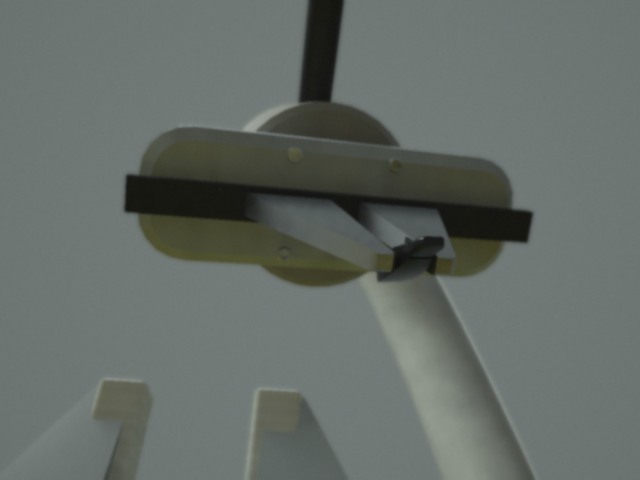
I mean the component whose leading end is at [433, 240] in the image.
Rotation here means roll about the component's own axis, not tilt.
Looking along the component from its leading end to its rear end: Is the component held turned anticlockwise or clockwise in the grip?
anticlockwise
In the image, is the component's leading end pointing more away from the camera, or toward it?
toward
